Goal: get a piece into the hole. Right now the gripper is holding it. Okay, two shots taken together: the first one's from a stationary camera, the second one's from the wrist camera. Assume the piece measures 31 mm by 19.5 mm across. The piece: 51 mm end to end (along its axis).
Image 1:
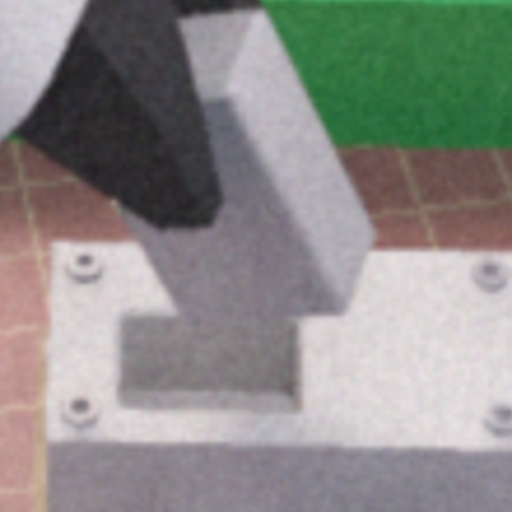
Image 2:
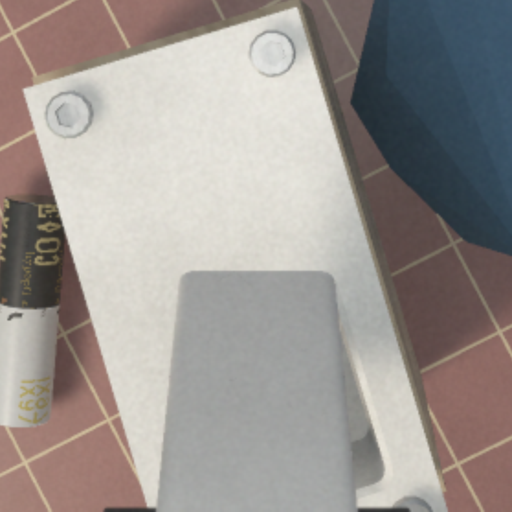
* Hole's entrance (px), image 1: (210, 361)
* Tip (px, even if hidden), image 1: (280, 281)
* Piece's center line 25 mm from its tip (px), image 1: (223, 175)
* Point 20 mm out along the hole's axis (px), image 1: (215, 288)
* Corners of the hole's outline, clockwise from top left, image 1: (119, 312), (300, 316), (303, 410), (117, 406)
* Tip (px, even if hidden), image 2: (256, 364)
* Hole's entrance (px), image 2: (294, 398)
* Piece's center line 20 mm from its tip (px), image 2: (256, 478)
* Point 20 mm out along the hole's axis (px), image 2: (302, 440)
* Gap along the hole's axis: 18.7 mm
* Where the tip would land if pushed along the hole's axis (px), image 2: (254, 333)
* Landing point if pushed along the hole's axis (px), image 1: (273, 348)
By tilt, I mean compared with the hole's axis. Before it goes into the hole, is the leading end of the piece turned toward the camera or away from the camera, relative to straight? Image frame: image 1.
toward
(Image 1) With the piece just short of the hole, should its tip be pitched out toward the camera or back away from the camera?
Back away from the camera
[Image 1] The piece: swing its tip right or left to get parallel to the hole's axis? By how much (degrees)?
Left, 26°
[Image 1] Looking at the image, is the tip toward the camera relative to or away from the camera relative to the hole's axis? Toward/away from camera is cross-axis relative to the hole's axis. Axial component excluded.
Away
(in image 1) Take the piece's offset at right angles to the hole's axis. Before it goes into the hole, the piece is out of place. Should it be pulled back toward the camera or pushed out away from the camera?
Pulled back
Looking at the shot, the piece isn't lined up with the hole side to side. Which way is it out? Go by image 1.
Right
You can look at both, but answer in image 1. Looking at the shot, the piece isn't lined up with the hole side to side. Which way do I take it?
Left
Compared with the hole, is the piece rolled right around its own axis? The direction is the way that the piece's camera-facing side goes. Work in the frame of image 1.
No
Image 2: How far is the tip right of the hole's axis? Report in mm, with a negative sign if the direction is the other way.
-5.8
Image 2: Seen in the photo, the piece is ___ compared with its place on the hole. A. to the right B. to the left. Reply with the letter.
B
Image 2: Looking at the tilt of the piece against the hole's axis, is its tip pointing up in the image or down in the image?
Up
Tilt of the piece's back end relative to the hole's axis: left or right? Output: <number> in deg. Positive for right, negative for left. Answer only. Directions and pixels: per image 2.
-1
